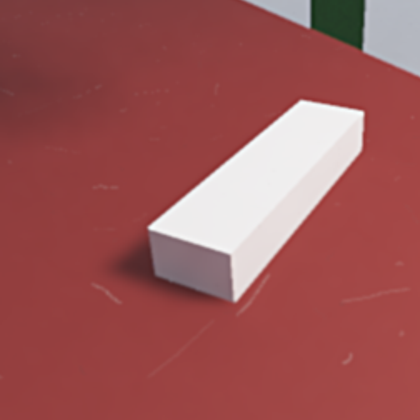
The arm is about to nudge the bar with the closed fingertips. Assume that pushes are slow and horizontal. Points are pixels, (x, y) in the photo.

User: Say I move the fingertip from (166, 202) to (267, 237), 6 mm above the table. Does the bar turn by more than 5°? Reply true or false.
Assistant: true
